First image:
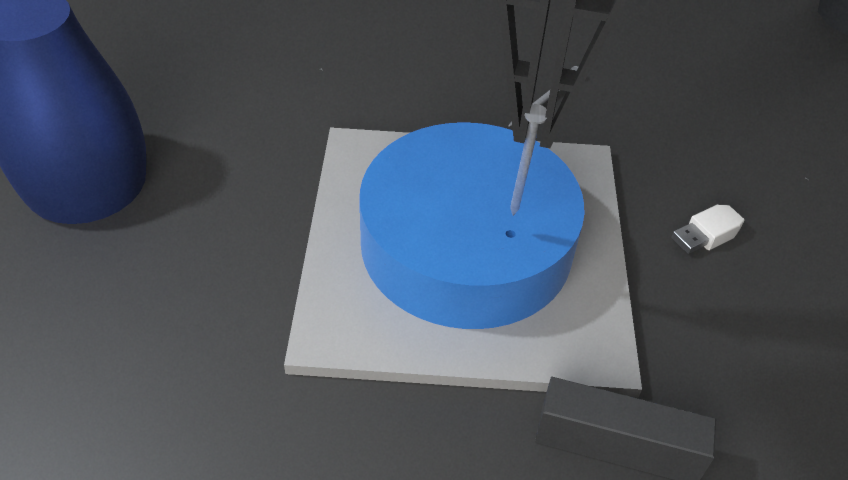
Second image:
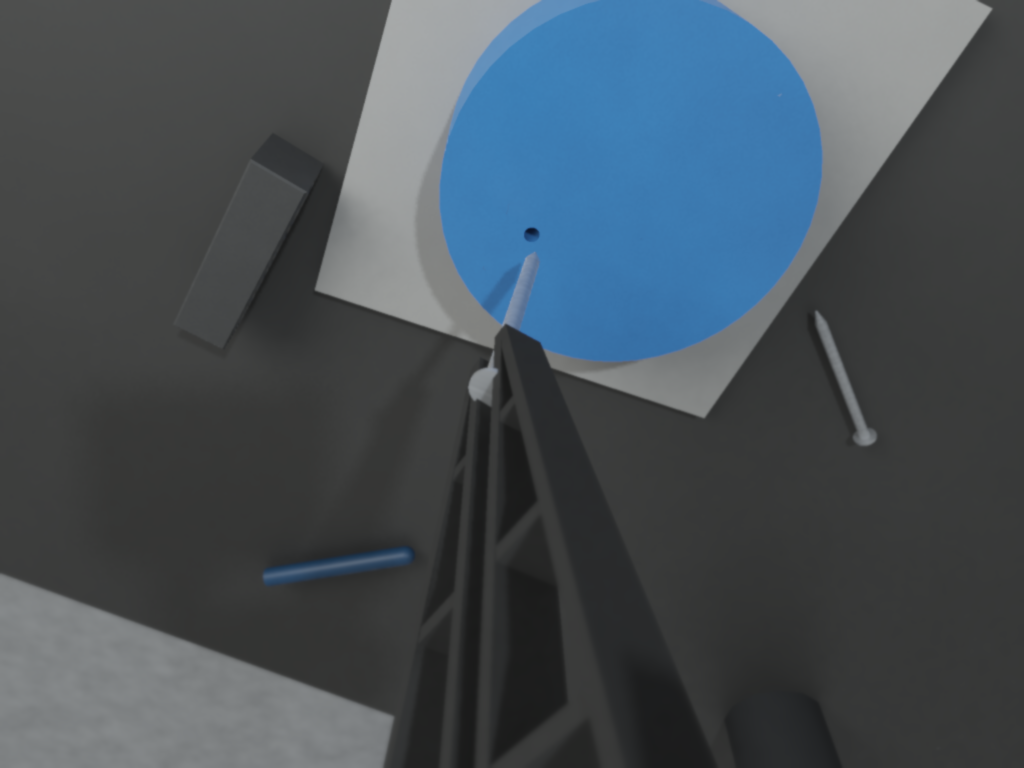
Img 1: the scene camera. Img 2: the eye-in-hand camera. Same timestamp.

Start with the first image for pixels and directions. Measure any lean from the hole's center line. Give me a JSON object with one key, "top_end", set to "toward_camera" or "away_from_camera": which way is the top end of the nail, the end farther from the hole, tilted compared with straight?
{"top_end": "toward_camera"}
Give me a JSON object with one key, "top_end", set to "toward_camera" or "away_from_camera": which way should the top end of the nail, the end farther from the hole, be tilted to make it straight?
{"top_end": "away_from_camera"}
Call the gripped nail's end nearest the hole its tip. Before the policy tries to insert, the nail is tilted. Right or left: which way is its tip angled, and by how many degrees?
Left, 2 degrees
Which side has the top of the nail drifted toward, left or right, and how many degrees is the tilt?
Right, 2°
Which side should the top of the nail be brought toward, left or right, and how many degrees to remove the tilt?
Left, 2°
